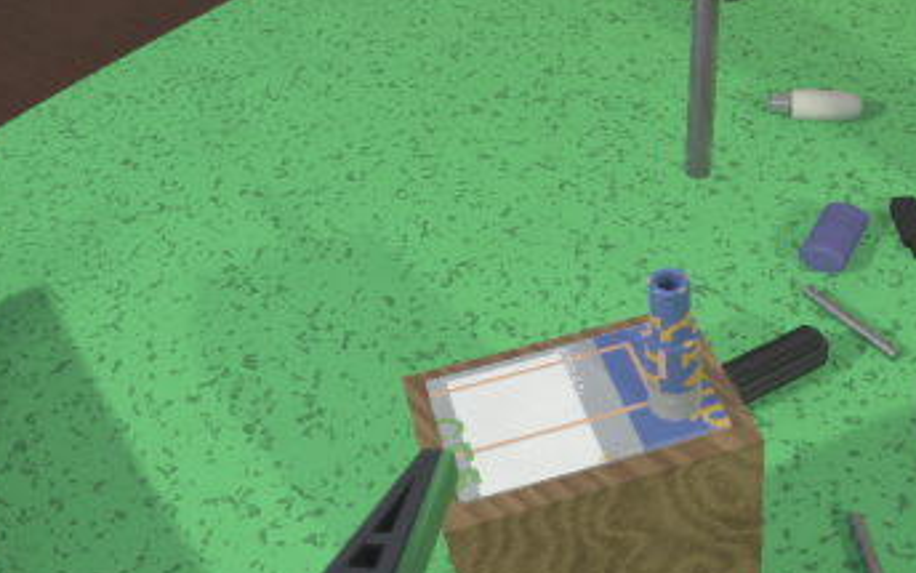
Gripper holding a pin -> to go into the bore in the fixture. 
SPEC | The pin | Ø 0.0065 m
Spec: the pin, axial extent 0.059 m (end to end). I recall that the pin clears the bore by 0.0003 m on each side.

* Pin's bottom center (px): (698, 172)
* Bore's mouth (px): (668, 280)
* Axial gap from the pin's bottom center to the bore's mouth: 24.3 mm
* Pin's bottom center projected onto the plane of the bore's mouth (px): (700, 251)
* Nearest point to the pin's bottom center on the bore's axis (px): (664, 200)
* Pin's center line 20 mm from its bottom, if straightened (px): (696, 101)
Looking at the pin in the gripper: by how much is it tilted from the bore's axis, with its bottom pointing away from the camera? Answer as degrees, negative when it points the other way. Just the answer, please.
-4
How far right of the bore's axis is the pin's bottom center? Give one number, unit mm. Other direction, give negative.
+8.2
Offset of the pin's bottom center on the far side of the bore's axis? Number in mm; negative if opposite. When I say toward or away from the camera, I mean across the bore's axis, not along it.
+11.0
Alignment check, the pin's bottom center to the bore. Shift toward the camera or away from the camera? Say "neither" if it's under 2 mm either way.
Toward
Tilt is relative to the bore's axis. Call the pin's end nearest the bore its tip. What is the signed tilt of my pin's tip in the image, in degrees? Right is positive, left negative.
-3°
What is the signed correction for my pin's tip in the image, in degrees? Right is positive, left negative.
3°
